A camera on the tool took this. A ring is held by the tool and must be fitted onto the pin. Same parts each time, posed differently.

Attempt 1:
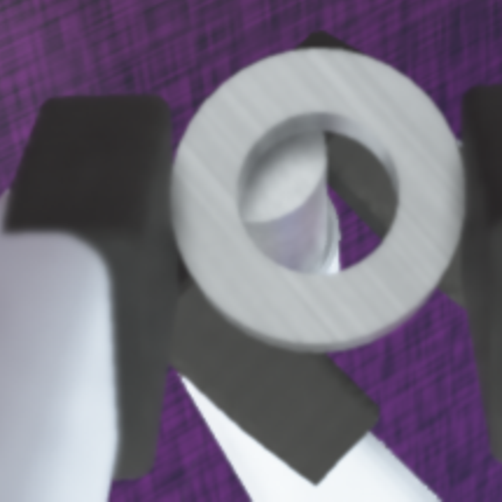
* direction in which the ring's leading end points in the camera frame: [-0.04, 0.34, 0.94]

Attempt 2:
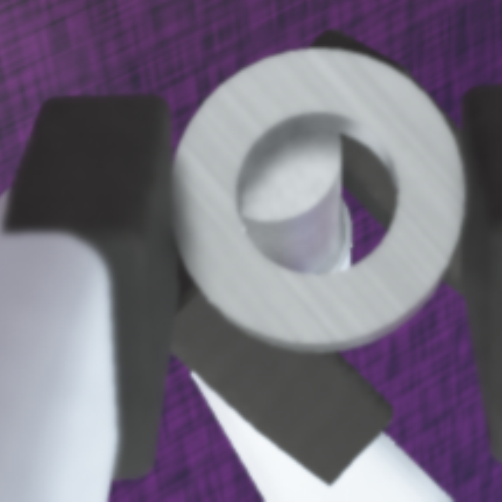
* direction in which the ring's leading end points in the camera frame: [-0.01, 0.34, 0.94]

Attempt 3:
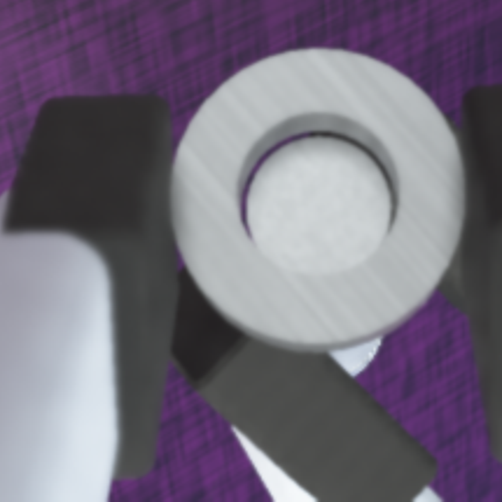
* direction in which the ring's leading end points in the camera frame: [-0.04, 0.34, 0.94]

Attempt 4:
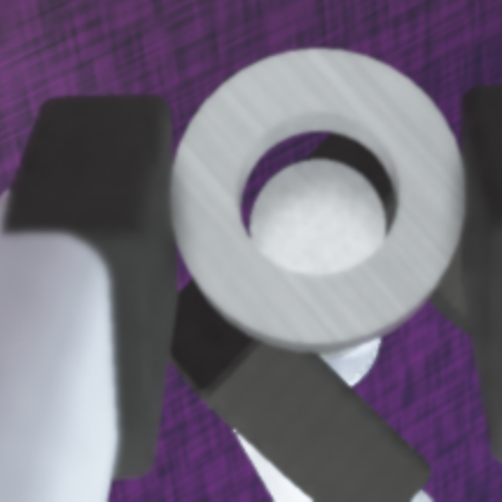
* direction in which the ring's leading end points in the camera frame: [-0.04, 0.34, 0.94]

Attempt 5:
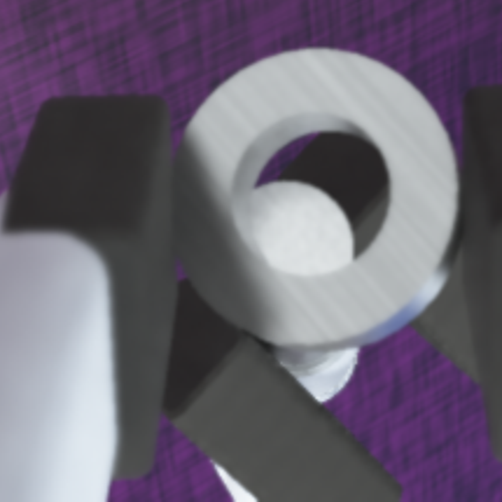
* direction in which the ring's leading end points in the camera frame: [0.14, 0.33, 0.93]

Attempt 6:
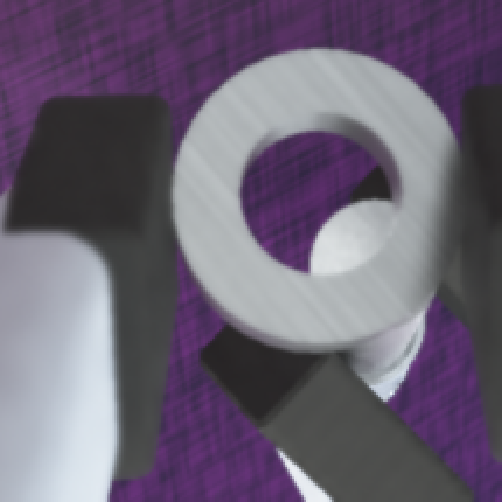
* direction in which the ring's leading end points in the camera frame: [-0.11, 0.34, 0.93]

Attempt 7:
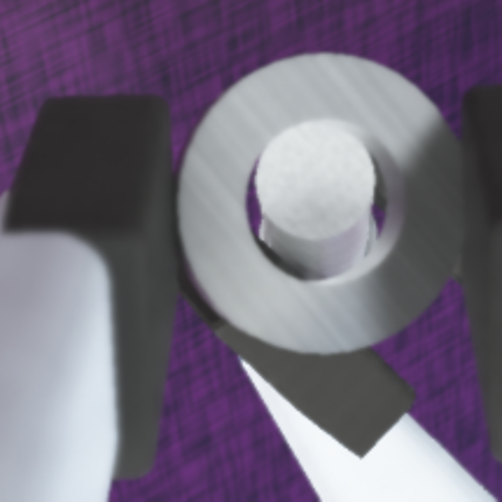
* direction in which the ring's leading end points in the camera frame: [-0.22, 0.18, 0.96]

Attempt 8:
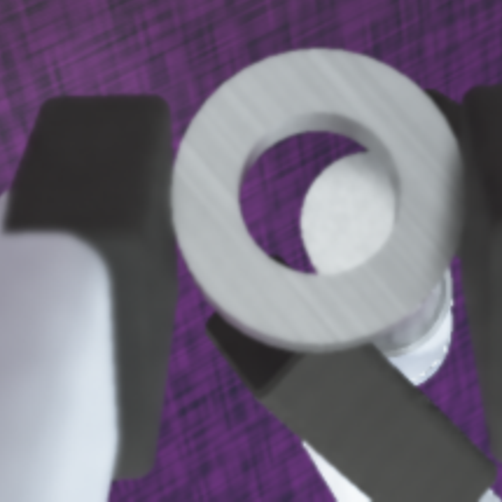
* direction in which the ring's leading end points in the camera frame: [-0.08, 0.34, 0.94]
